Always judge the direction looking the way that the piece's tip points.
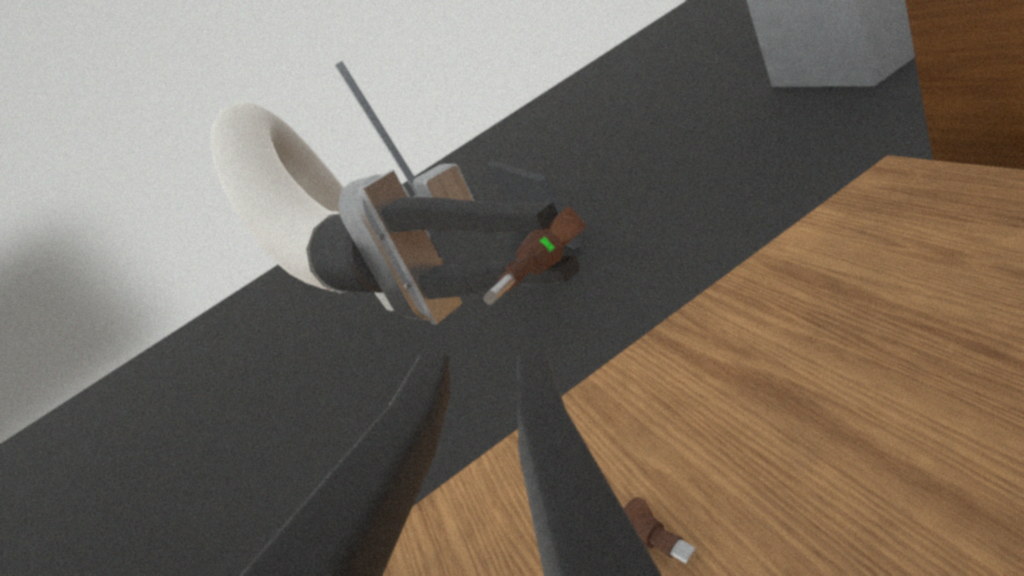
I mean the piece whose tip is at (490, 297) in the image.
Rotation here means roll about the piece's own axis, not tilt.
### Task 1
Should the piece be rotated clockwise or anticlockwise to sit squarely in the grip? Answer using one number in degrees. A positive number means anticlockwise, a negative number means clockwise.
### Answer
+27
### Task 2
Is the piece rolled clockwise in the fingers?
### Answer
yes
